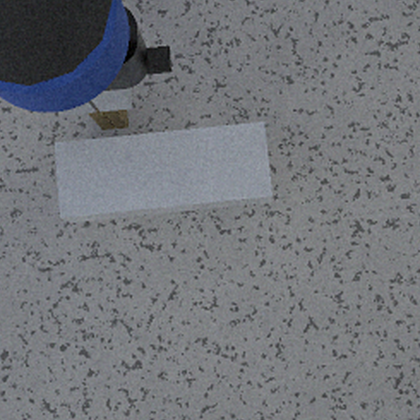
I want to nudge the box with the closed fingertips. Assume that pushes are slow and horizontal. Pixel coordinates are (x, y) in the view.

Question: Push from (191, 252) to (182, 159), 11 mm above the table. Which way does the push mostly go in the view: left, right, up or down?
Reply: up

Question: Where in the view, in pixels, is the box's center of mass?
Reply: (165, 173)

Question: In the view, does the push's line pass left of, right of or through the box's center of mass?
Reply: Right of it

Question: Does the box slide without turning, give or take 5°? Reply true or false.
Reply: false
